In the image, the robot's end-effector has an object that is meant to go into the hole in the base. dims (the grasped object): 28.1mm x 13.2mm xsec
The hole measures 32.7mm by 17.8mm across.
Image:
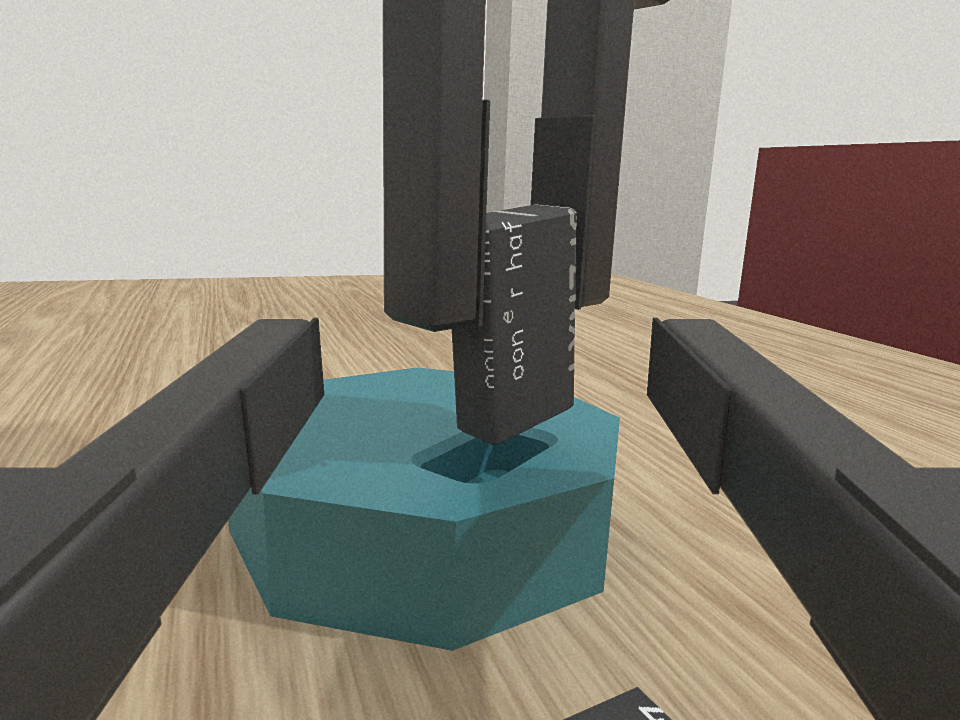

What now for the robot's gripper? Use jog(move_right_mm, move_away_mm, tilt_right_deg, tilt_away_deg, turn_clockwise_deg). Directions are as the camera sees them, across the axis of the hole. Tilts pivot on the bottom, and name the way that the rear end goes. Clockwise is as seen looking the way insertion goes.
jog(-6.5, -2.6, 4, 6, -11)
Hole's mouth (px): (488, 448)
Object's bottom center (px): (517, 418)
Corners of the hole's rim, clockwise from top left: (412, 460), (496, 420), (555, 437), (477, 483)
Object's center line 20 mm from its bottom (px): (515, 337)
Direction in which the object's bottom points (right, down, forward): [0.03, 0.93, 0.35]
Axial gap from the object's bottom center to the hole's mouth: 6.7 mm
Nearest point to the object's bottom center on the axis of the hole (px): (489, 421)
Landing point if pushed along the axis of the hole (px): (515, 445)
